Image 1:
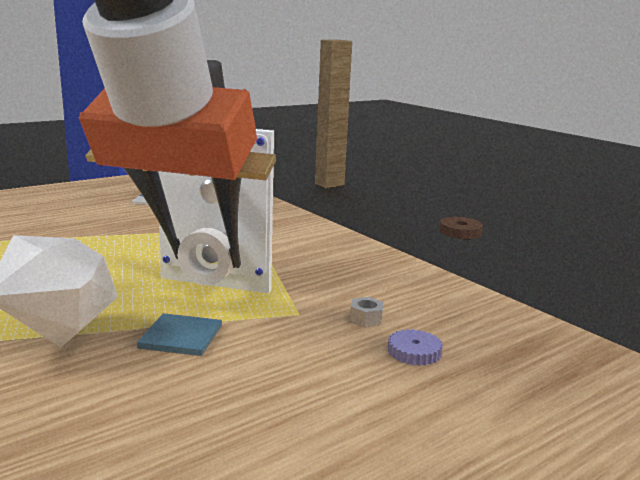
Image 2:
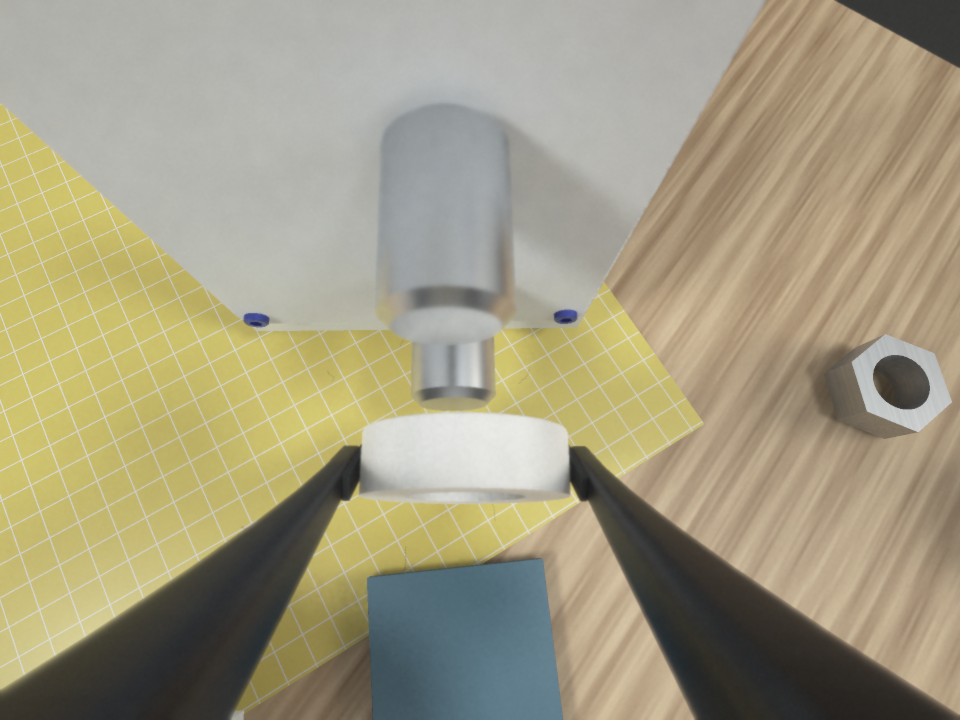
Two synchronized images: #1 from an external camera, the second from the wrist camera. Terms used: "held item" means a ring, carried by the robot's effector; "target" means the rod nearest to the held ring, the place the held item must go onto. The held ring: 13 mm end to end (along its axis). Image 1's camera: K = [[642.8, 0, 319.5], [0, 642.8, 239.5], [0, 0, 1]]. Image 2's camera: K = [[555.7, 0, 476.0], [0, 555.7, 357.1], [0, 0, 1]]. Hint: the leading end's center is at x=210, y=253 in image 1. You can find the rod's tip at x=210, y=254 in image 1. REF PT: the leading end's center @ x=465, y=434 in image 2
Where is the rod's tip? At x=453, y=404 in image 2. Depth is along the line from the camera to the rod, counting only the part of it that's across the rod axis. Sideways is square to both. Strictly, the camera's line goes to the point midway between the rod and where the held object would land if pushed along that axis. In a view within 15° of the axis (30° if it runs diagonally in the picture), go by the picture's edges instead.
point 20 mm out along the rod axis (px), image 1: x=200, y=262
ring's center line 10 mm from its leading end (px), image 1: x=205, y=257
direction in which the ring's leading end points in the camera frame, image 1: [0.25, -0.29, 0.92]
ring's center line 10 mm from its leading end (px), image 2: x=465, y=480
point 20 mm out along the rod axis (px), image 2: x=454, y=495
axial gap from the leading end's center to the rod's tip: 7 mm
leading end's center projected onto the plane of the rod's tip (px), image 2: x=465, y=401
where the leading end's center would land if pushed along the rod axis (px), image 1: x=213, y=251

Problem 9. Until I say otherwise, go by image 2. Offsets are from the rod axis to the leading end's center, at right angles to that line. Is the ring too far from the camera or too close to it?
Too close to the camera, by 3 mm.

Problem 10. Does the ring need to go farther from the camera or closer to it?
Farther from the camera, by 3 mm.

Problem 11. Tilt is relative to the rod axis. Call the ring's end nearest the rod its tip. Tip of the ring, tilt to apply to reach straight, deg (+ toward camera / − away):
2°

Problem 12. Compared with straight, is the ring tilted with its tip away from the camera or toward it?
It's tilted with its tip away from the camera.

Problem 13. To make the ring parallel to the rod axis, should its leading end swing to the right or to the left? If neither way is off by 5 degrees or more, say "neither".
neither

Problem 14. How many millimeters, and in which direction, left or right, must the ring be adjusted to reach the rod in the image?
3 mm, left

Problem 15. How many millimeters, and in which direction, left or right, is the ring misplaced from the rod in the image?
3 mm, right
